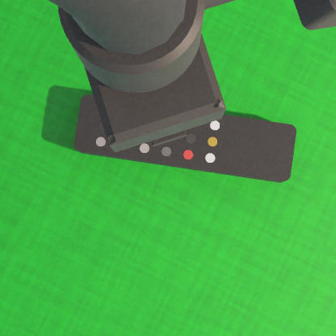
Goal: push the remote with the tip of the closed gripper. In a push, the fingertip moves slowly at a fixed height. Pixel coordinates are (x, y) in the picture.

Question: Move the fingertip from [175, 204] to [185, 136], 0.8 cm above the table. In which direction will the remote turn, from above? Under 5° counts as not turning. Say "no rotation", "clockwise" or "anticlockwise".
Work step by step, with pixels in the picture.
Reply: In the picture, it goes mostly up.
The center of mass is at [185, 139].
The push's line passes through the center of mass.
Pushing up, through the center of mass, slides it with almost no turn.
Answer: no rotation
